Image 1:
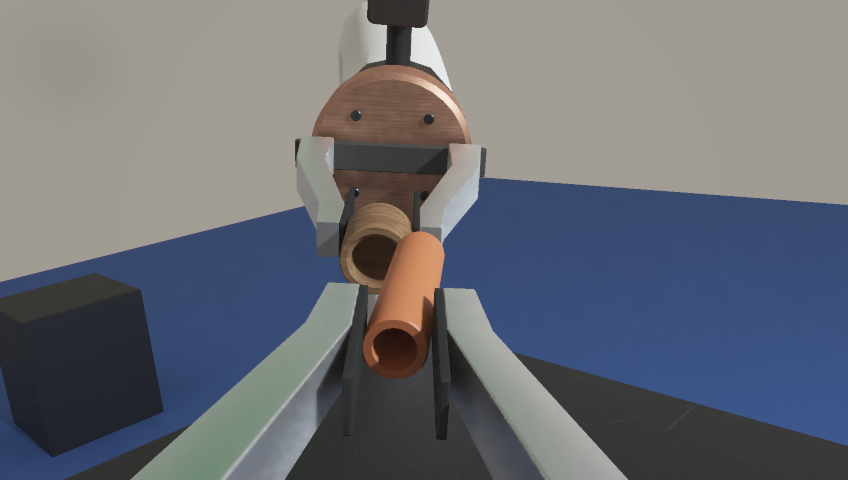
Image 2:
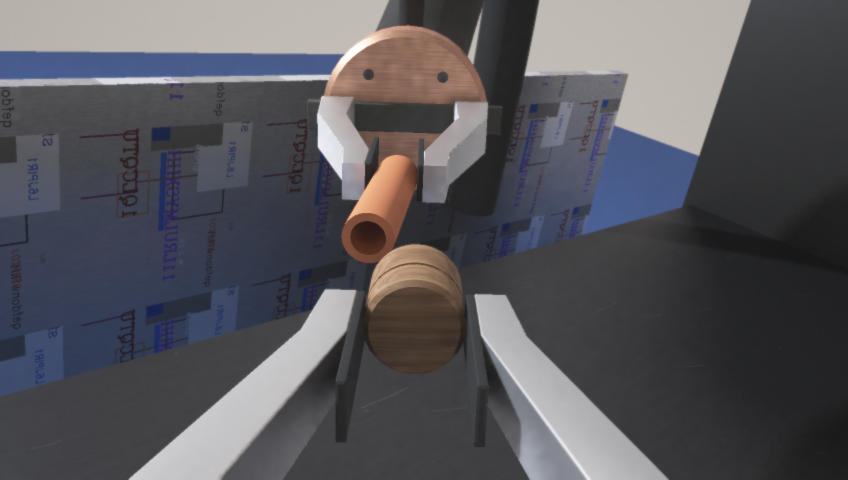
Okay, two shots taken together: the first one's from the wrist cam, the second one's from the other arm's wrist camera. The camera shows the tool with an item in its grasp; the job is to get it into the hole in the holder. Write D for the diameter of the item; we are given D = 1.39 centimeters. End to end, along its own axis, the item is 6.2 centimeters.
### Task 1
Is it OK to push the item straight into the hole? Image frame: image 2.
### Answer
Not yet. Swing the item's rear end 5° left and 3° to the far side, pivoting on its tip. Move the item 13.7 mm right and 6.4 mm to the far side. Then guide it straight in.
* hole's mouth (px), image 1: (375, 261)
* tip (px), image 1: (419, 255)
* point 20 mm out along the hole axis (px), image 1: (372, 287)
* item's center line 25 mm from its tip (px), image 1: (411, 285)
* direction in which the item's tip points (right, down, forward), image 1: [0.08, -0.29, 0.95]
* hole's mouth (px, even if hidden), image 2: (416, 286)
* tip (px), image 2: (368, 238)
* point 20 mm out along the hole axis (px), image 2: (417, 260)
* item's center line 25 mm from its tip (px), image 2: (382, 208)
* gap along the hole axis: 13.5 mm
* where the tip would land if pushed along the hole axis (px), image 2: (363, 254)
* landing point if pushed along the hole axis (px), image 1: (419, 239)
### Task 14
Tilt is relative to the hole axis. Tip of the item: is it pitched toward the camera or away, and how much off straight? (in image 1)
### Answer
Away, 3°
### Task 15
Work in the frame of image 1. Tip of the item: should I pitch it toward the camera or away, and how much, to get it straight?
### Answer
Toward, 3°
